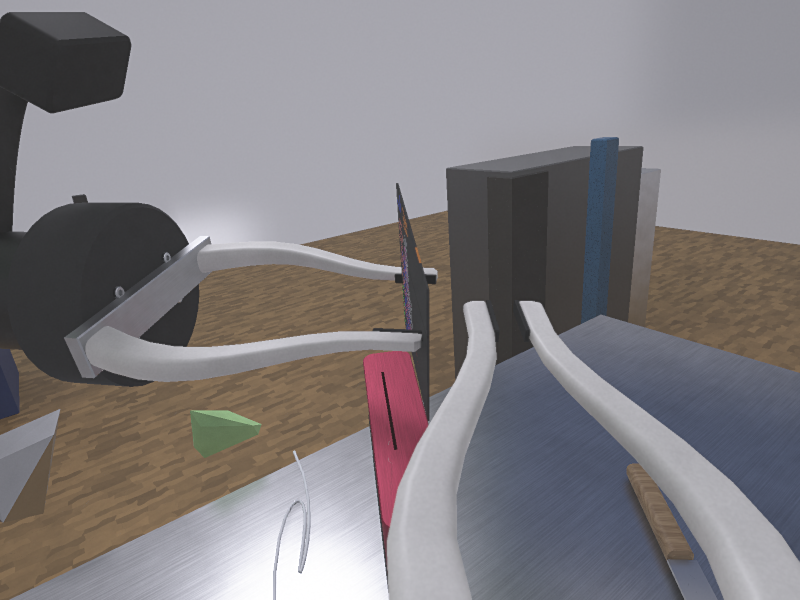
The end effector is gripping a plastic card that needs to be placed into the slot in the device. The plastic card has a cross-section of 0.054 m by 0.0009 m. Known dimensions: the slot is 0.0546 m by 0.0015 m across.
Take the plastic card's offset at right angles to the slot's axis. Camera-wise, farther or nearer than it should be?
Farther
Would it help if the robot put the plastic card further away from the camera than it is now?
No
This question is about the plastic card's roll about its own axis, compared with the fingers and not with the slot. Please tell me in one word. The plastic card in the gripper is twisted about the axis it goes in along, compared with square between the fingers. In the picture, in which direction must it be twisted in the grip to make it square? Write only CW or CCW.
CW
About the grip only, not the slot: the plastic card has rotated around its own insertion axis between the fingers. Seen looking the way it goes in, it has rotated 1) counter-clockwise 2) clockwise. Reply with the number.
1
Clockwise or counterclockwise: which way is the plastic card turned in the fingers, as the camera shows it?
counterclockwise
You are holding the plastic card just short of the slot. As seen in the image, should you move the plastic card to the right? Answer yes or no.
No
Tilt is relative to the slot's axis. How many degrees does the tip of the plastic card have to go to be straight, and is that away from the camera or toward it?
20°, toward the camera
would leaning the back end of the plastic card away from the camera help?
yes
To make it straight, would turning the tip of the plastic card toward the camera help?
Yes
